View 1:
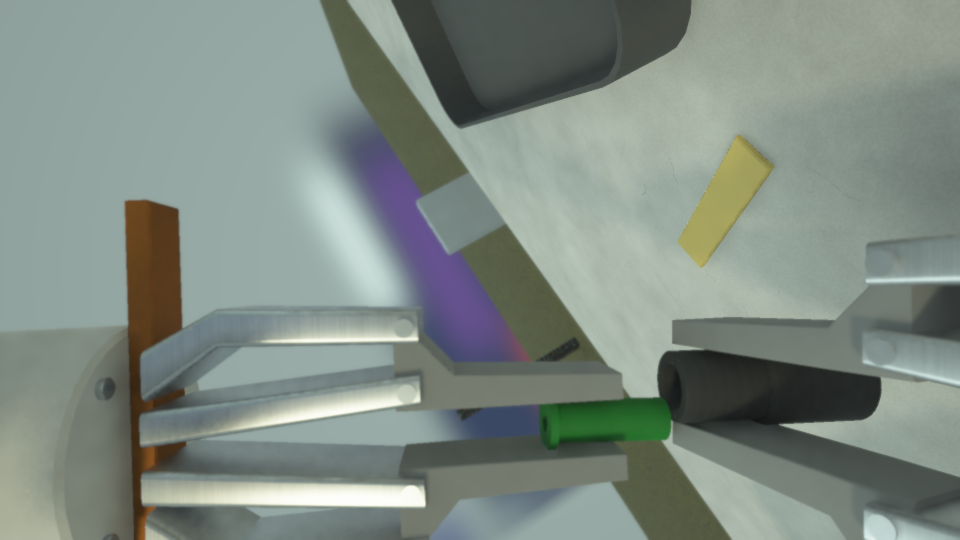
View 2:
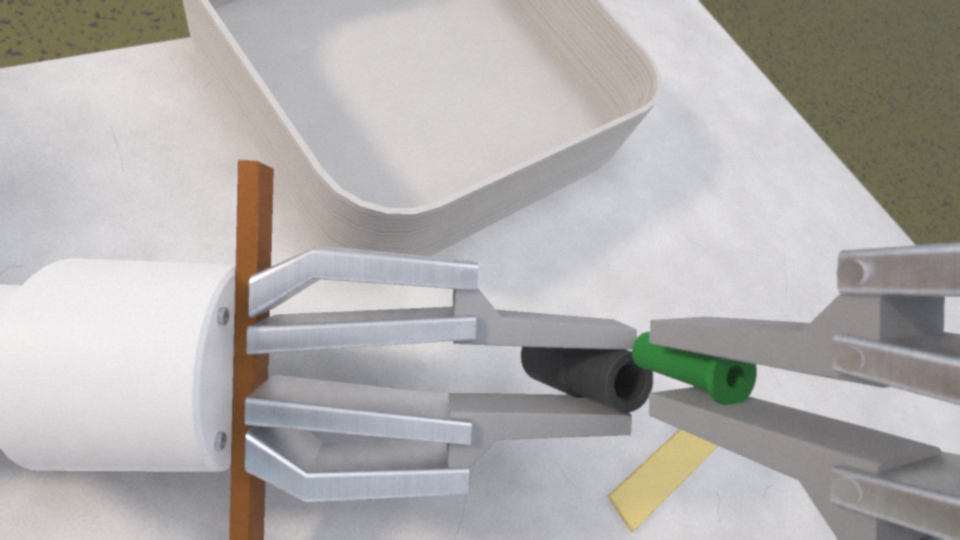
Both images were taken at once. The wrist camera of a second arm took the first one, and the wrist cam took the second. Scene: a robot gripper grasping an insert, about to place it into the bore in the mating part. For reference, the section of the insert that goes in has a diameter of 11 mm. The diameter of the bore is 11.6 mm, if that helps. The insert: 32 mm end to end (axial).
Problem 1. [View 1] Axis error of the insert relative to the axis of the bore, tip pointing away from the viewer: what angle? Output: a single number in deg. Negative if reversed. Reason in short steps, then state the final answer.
If it were straight, the insert would be seen about 68° from end-on
It's seen about 66° from end-on
Its tail end leans 68 - 66 = 2° toward the viewer, so its tip points away from the viewer
So: +2

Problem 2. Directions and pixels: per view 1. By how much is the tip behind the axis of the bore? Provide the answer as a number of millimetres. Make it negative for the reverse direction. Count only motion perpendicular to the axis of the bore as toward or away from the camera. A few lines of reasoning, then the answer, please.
View 1: tip at (662, 418), bore at (670, 386)
View 2: tip at (646, 349), bore at (631, 382)
Let g be the gap along the axis, d the offset away from view 1's camera, and s the offset downward in view 1
s ≈ 8.0 mm
In view 1 it looks 3.1 mm out along the axis: 0.92 g + 0.39 d - 0.01 s = 3.1
In view 2 it looks -10.7 mm across the axis (down is positive): -0.55 d - 0.84 s = -10.7
Solving: g = 0.4 mm, d = 7.2 mm
So: +7.2

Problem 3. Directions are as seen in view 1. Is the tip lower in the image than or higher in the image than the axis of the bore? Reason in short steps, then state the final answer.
Tip at (662, 418), bore at (670, 386)
Gap along the axis ≈ 0.4 mm
Pushed straight in, it lands at (663, 418)
Its miss has a component of 31.8 px toward the bottom of the picture
Scale that way ≈ 3.99 px/mm
Offset = 31.8 / 3.99 = 8.0 mm
So: Lower

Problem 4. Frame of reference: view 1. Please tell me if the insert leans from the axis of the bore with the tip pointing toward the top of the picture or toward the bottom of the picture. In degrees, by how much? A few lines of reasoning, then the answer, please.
Tip at (662, 418)
30 mm back along its center line: (550, 420)
If it were straight, that would be at (549, 423)
The difference has a component of 3.2 px toward the top of the picture
At about 4.01 px/mm, that's 3.2 / 4.01 = 0.8 mm
Its tail end leans asin(0.8 / 30) = 2° that way, so its tip points toward the bottom of the picture
So: 2° down
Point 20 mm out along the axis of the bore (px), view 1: (593, 389)
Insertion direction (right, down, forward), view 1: [1.00, -0.03, 0.07]
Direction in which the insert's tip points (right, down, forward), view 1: [1.00, 0.01, 0.10]
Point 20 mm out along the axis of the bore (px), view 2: (683, 400)
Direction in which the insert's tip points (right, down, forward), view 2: [-0.40, -0.07, 0.92]
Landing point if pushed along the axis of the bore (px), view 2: (646, 349)

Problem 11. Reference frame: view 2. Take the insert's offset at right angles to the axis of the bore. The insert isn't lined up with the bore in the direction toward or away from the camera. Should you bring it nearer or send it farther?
Nearer

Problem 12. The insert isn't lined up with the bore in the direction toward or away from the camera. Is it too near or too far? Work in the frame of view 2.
Too far
